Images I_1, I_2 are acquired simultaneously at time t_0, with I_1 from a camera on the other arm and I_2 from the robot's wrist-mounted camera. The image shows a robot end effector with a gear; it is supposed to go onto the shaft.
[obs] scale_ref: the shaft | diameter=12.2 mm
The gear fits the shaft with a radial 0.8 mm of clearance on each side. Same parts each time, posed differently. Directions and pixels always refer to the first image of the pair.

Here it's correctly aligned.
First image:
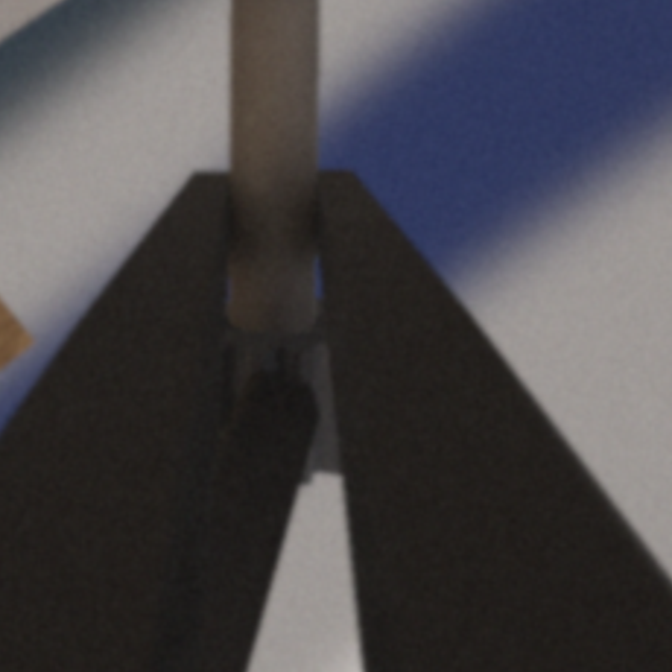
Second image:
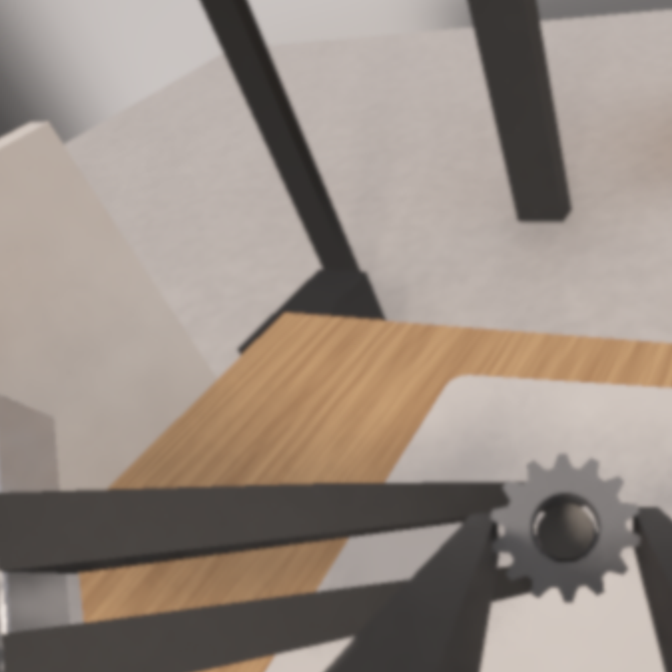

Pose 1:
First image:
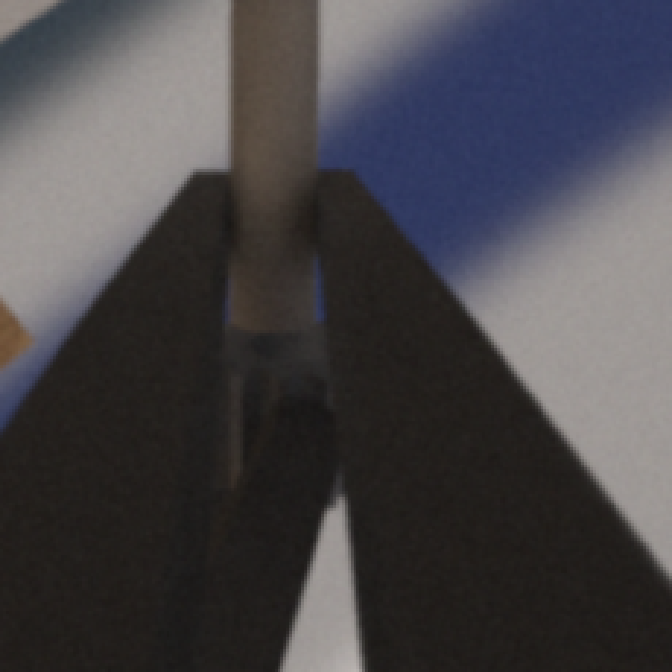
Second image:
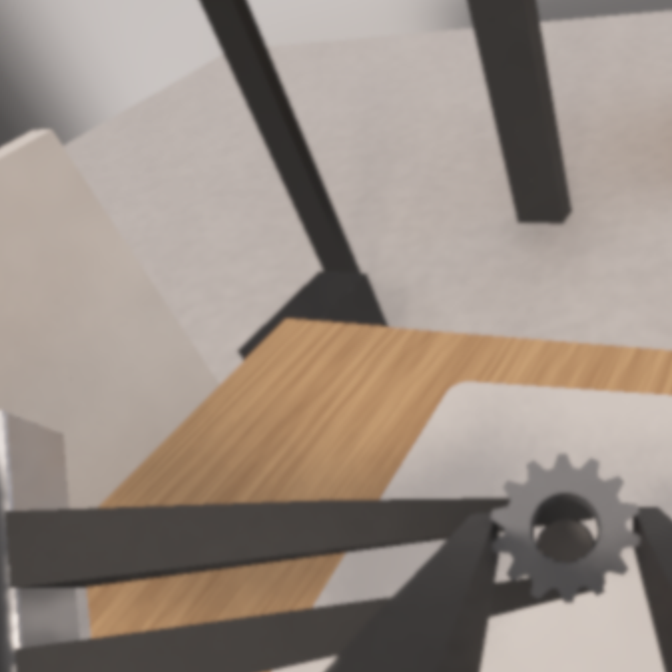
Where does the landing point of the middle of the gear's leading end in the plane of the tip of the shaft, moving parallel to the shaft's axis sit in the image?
(295, 318)
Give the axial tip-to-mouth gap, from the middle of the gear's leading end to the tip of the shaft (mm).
3.7

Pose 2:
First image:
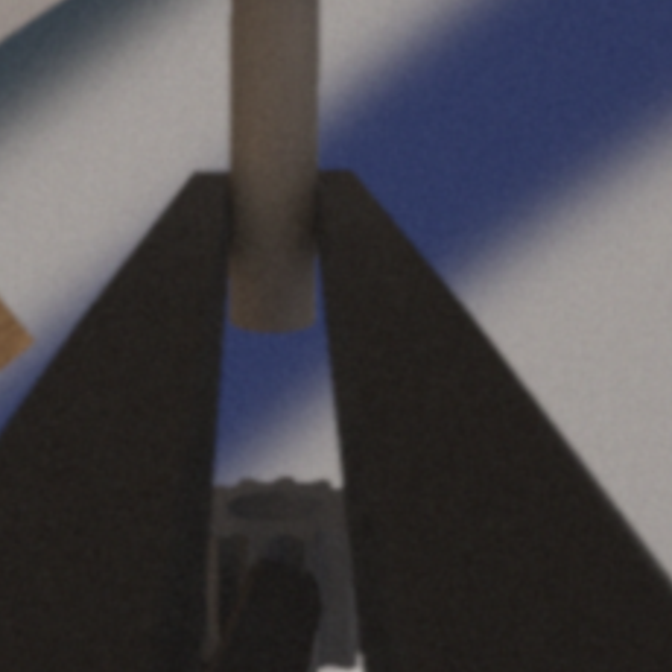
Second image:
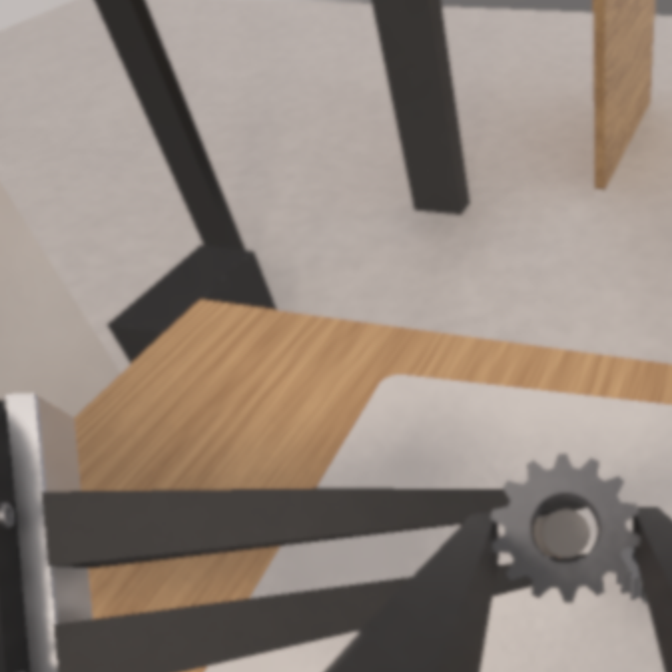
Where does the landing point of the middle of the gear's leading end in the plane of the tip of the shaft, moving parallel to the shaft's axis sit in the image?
(276, 329)
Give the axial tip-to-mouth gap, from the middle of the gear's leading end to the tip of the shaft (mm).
25.5
